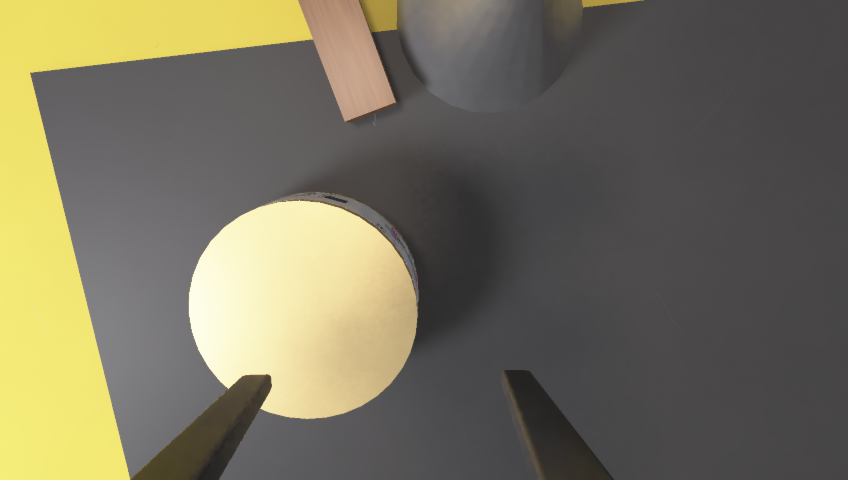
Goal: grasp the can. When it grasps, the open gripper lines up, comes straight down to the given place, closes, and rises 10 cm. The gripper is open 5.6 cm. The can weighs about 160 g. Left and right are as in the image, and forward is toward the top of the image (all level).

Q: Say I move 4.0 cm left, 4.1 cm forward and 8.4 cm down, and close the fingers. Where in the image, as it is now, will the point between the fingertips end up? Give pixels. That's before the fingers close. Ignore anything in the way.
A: (296, 181)

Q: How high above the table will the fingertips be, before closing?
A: 1.8 cm

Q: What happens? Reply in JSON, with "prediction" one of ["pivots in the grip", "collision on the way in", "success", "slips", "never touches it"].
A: {"prediction": "never touches it"}

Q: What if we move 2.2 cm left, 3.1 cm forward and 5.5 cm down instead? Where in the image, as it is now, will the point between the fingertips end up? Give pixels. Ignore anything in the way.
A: (329, 218)

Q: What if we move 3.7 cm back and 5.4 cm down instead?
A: (398, 407)

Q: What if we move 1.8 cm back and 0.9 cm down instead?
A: (389, 428)
